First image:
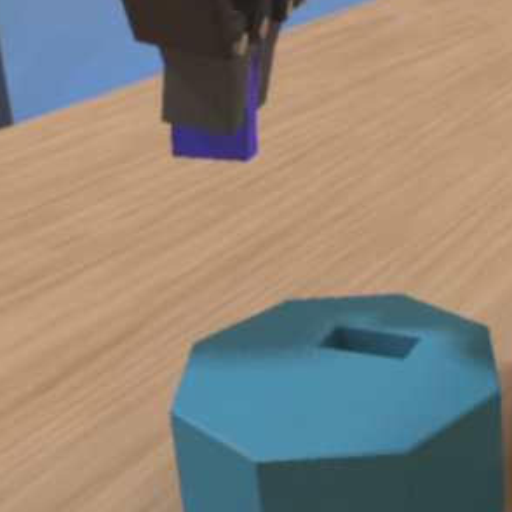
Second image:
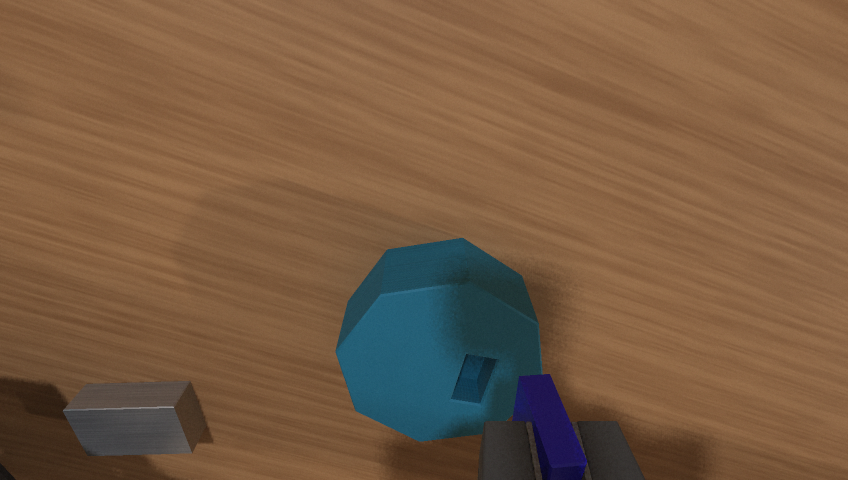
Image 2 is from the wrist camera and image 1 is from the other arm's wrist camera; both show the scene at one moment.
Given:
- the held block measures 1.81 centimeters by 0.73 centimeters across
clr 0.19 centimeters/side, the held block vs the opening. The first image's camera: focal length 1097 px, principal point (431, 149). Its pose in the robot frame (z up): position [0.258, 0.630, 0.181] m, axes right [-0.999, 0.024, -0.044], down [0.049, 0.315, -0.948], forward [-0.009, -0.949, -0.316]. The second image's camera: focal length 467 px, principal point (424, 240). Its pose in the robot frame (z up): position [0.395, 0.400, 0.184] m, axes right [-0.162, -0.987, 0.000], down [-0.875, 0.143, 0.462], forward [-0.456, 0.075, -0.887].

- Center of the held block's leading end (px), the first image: (214, 156)
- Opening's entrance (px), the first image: (368, 340)
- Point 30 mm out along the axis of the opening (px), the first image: (360, 220)
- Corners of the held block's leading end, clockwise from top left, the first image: (173, 157), (183, 150), (255, 155), (246, 162)
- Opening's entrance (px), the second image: (473, 380)
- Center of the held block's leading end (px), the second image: (529, 400)
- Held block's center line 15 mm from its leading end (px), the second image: (549, 456)
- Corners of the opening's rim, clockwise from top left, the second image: (466, 355), (497, 360), (480, 405), (450, 400)
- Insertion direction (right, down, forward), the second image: [0.00, -0.46, 0.89]
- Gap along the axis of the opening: 42 mm
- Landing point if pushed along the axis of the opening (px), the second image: (502, 299)
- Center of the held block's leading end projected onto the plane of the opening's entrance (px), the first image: (233, 320)

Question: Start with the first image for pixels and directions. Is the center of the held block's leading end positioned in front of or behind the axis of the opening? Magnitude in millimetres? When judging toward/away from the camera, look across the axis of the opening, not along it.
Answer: 18 mm behind

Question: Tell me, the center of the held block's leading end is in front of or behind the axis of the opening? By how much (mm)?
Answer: 18 mm behind

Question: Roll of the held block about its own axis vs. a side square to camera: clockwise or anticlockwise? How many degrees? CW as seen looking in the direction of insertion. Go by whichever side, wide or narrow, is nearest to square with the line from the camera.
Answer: 19° clockwise

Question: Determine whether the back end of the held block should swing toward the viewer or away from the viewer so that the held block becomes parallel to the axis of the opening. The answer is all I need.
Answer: Toward

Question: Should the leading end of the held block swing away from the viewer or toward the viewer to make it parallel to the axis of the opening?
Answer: Away

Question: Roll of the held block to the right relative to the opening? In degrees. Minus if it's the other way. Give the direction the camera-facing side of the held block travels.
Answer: 13

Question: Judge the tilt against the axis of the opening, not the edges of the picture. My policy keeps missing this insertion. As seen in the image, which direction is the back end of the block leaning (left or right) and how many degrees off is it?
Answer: Right, 5 degrees

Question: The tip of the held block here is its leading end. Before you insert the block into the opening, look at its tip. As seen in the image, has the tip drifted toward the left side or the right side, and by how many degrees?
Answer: The left side, 5 degrees

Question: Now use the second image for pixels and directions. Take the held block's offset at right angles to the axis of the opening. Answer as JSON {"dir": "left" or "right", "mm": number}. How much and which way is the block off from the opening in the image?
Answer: {"dir": "right", "mm": 15}

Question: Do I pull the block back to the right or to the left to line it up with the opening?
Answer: left
